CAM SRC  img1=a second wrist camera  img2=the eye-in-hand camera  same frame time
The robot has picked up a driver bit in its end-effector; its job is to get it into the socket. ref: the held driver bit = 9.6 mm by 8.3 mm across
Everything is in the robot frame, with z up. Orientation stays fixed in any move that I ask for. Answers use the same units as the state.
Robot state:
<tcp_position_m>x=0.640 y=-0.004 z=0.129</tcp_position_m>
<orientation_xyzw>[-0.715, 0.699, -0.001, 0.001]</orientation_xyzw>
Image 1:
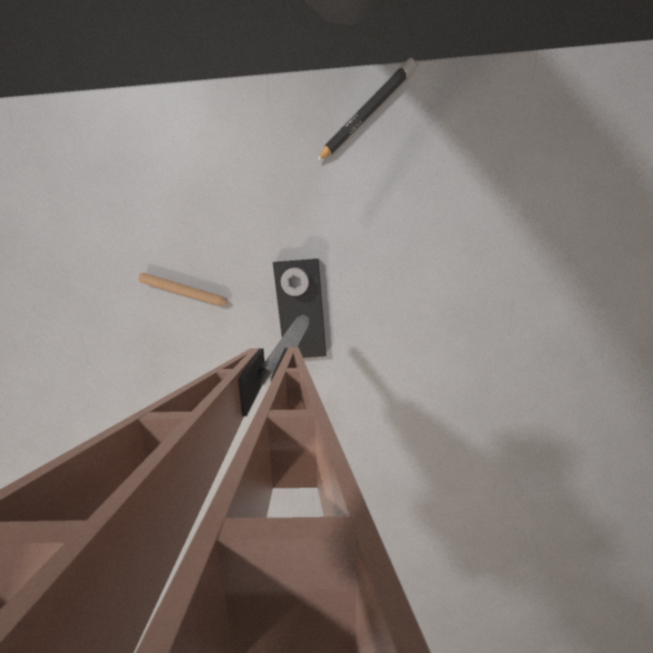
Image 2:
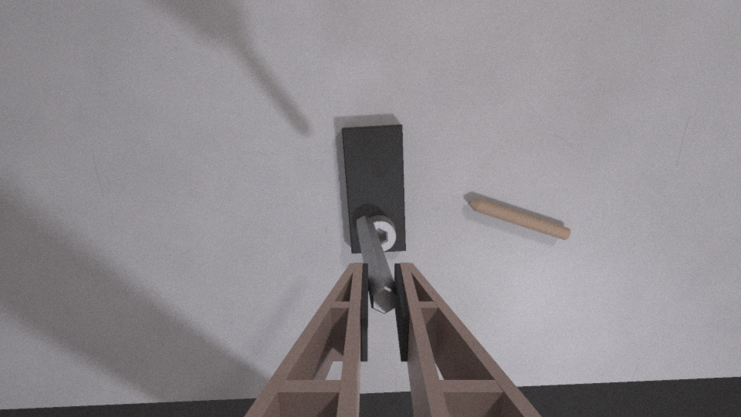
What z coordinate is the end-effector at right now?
0.129

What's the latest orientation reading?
[-0.715, 0.699, -0.001, 0.001]

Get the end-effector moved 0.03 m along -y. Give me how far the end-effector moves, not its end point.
x=0.000 y=-0.030 z=0.000
